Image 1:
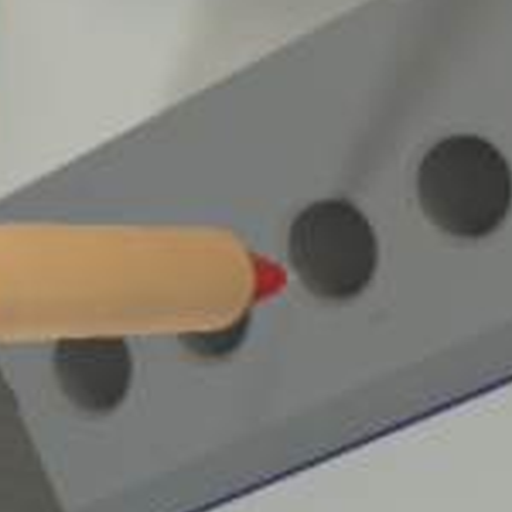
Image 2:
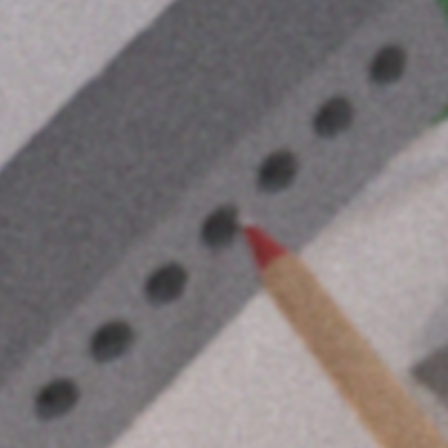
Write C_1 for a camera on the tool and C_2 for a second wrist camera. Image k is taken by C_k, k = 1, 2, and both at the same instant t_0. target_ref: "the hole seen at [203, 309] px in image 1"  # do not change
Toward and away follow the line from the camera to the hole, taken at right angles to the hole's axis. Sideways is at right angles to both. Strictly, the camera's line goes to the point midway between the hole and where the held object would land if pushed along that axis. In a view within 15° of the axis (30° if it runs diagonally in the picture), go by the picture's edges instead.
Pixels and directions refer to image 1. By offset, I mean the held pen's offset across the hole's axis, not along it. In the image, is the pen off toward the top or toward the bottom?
Top
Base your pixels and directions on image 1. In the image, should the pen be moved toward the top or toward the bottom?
Bottom
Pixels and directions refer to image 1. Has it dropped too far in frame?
No
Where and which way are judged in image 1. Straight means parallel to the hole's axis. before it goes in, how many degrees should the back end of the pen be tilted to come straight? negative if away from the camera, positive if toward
-9°
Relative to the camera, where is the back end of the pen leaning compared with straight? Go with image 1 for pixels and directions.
Toward the camera
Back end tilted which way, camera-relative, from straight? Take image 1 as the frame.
Toward the camera.
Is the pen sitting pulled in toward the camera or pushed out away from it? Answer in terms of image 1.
Pulled in toward the camera, 10.5 mm.
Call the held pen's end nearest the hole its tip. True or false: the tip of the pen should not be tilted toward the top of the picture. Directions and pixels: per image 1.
False
